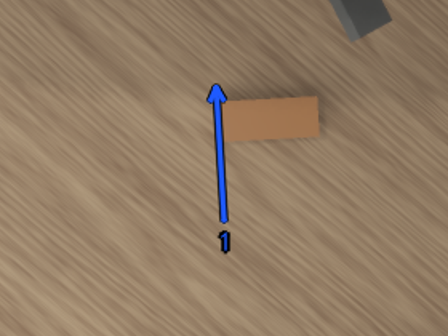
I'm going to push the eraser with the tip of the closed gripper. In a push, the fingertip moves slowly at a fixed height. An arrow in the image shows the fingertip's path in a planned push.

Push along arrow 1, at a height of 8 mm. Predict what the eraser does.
It slides, and turns clockwise by about 50° (seen from above).
